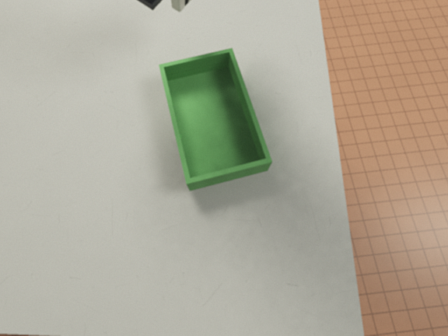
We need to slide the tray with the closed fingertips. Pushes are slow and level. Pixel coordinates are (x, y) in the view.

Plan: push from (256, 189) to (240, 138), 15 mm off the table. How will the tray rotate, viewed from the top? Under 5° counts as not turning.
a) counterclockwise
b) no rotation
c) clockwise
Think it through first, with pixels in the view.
In the view, it goes mostly up.
The center of mass is at (211, 118).
The push's line passes right of the center of mass.
Pushing up, right of the center of mass, turns it counterclockwise.
Answer: a
